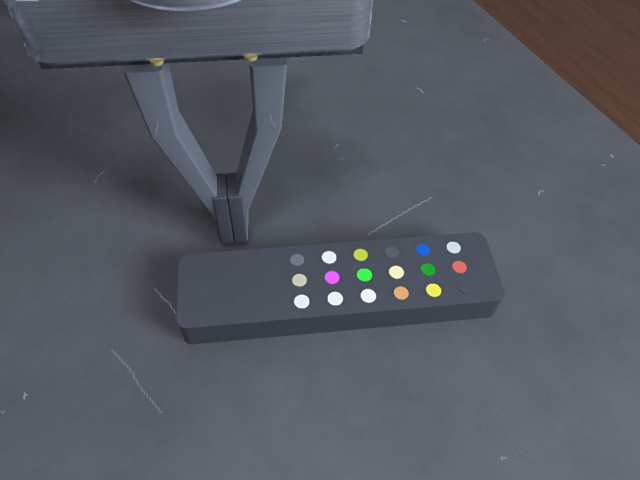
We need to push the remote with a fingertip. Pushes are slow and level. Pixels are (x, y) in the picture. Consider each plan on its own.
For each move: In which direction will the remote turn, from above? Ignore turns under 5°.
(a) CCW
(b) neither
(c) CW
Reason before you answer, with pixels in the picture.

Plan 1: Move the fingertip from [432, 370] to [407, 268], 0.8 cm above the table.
Center of mass: [339, 286]
Looking along the push, its line passes 3.7 cm right of the center of mass.
Pushing on the right turns it counterclockwise.
Answer: a

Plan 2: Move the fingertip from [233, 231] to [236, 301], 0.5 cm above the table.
Center of mass: [339, 286]
Looking along the push, its line passes 5.2 cm right of the center of mass.
Pushing on the right turns it counterclockwise.
Answer: a

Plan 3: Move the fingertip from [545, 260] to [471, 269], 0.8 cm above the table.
Center of mass: [339, 286]
The line of the push goes through the center of mass.
That leaves almost no lever to turn it.
Answer: b

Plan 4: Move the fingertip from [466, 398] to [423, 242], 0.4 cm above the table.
Center of mass: [339, 286]
Looking along the push, its line passes 5.0 cm right of the center of mass.
Pushing on the right turns it counterclockwise.
Answer: a

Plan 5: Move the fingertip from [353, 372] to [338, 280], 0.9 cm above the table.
Center of mass: [339, 286]
The line of the push goes through the center of mass.
That leaves almost no lever to turn it.
Answer: b

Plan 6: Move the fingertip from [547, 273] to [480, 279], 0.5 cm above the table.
Center of mass: [339, 286]
Looking along the push, its line passes 0.1 cm left of the center of mass.
That leaves almost no lever to turn it.
Answer: b
